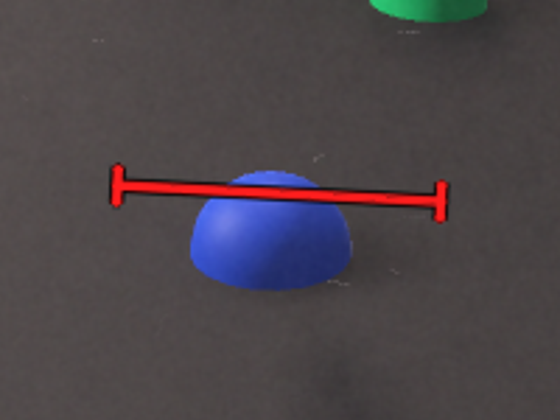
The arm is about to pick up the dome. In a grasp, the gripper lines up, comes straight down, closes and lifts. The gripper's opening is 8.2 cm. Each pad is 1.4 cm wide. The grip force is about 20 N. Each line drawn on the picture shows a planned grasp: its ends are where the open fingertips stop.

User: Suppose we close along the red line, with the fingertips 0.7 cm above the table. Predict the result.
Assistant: It slips out of the fingers as they lift.
